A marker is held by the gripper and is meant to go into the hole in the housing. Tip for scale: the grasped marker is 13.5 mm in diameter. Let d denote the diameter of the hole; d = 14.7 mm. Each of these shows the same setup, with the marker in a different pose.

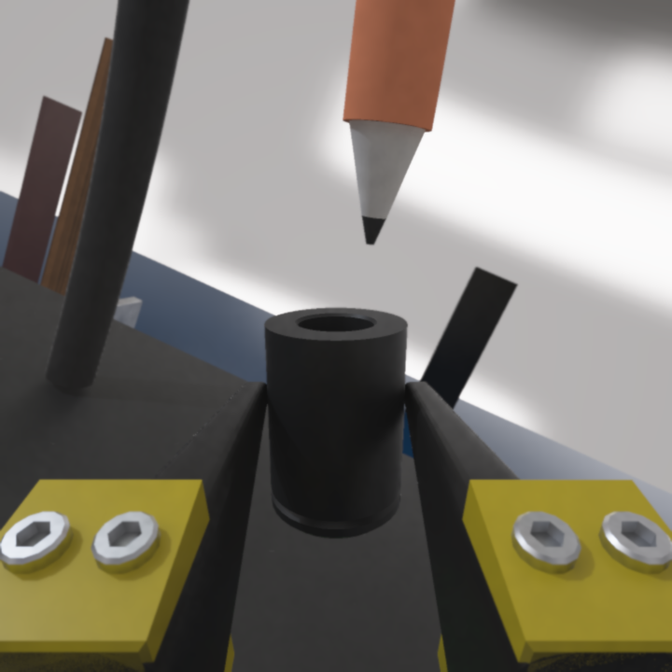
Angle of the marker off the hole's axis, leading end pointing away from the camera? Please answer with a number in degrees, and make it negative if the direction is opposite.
5

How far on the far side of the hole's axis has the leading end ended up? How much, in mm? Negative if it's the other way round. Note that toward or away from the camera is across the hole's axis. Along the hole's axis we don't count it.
-9.4

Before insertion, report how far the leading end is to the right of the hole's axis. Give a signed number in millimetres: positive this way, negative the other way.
5.9

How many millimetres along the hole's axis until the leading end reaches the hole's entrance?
15.2 mm

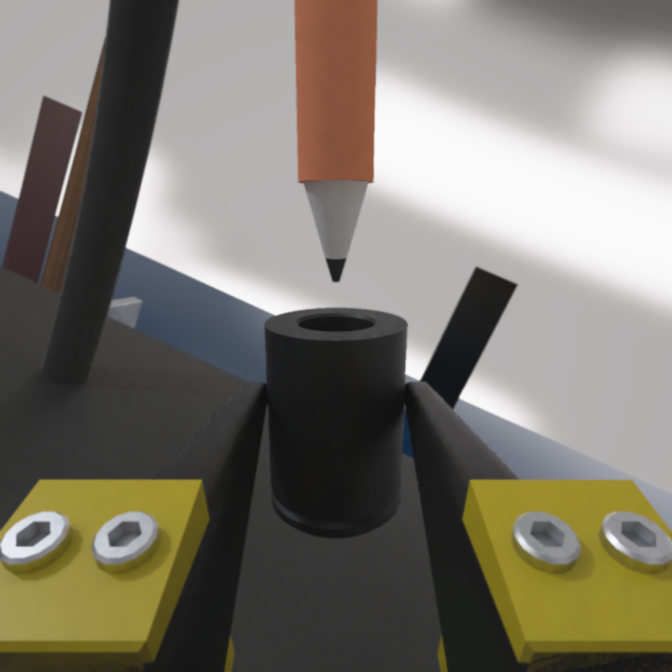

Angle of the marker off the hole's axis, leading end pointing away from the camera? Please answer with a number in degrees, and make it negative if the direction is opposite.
0

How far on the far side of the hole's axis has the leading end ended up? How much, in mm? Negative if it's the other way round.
0.0

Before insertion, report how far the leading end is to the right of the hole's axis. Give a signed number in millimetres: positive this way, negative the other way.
0.0

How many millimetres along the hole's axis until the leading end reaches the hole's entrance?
7.7 mm

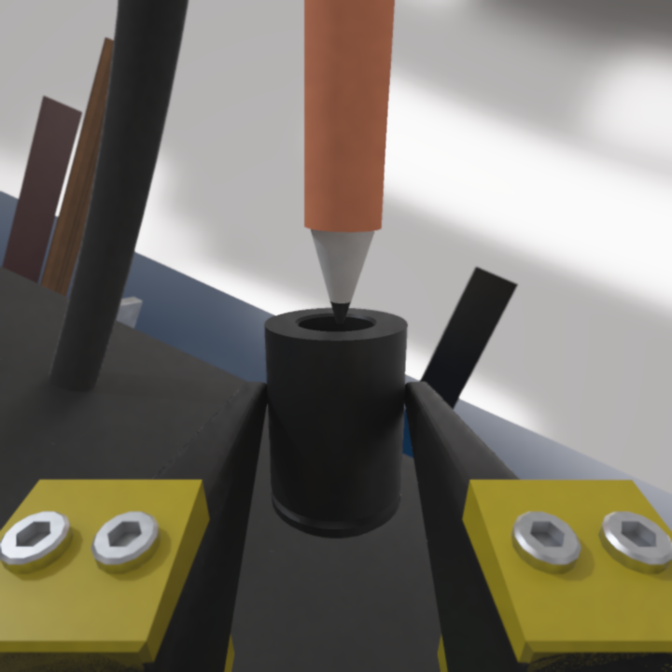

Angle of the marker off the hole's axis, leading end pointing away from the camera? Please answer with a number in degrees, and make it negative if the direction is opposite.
6

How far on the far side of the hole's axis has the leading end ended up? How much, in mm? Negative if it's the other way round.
-2.0

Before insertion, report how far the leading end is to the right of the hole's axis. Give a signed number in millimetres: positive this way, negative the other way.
0.7

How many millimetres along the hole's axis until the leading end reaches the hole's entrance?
0.2 mm

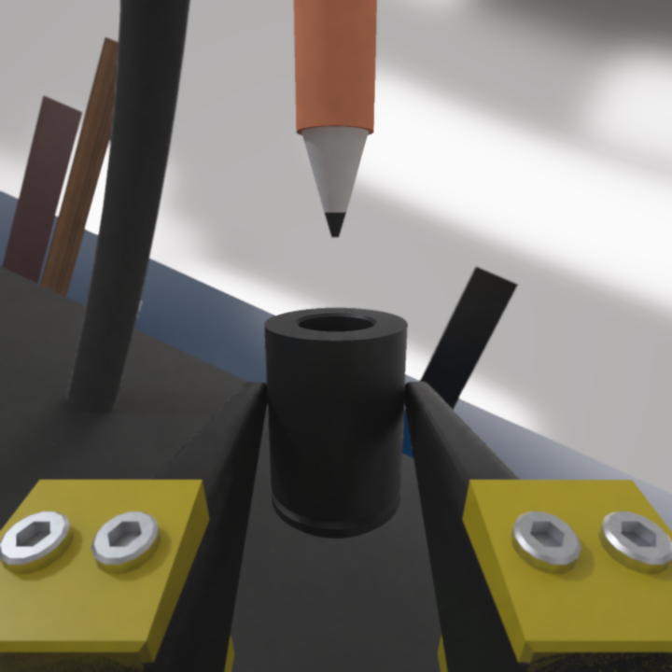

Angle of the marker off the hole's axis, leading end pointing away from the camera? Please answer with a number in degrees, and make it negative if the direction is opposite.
0

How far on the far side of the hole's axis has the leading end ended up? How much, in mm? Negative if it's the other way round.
-0.3

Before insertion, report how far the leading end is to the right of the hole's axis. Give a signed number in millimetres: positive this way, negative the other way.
-0.1

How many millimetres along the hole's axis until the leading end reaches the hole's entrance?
15.9 mm

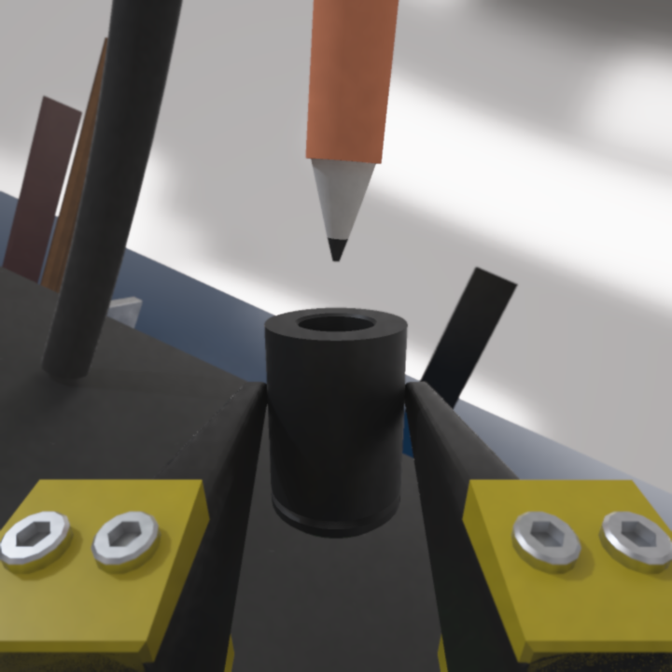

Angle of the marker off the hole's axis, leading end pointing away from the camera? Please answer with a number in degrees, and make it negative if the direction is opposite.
5

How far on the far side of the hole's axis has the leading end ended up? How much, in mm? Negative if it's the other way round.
1.6

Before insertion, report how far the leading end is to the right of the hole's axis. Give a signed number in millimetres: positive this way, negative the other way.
0.0

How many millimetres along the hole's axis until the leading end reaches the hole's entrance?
11.4 mm

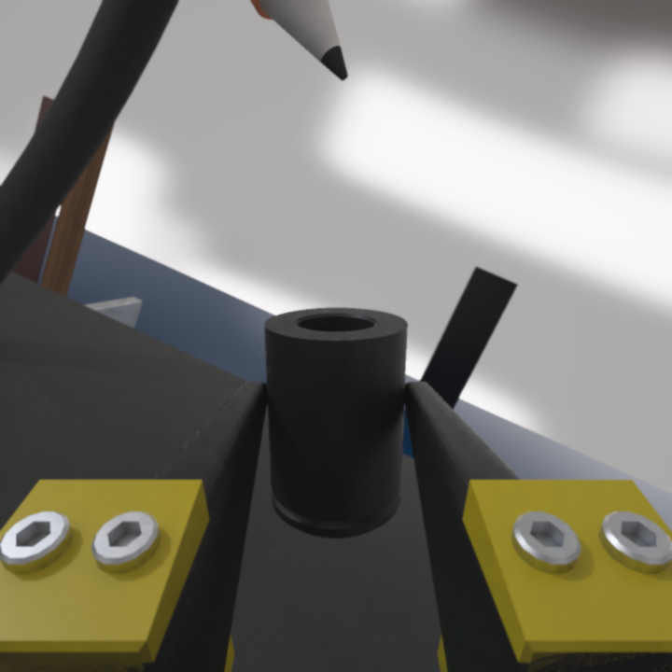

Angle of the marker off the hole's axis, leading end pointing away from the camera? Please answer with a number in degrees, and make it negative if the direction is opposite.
-12

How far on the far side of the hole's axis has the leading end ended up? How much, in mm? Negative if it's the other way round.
0.8

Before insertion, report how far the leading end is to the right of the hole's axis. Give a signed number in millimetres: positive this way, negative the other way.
1.5

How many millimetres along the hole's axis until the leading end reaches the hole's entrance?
42.3 mm

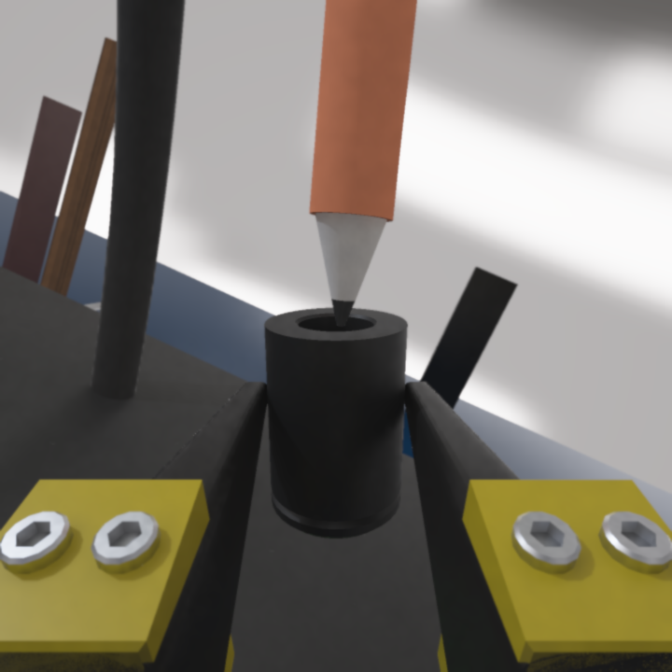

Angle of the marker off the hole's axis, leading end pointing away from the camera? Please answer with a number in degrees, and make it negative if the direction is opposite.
-5

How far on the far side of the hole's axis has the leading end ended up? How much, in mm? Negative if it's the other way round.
-11.3

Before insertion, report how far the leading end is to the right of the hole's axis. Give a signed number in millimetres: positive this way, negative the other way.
0.9

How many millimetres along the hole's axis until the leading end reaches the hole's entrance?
1.9 mm

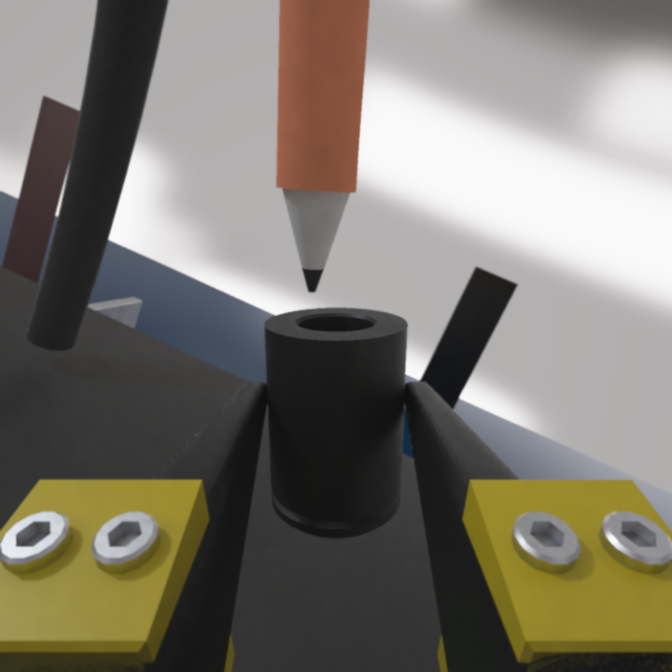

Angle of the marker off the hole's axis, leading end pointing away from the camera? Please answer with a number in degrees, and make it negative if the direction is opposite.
4

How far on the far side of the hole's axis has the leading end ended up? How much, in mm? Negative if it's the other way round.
-3.0

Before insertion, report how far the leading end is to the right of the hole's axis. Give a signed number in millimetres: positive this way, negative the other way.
-4.5

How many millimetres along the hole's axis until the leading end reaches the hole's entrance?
6.3 mm
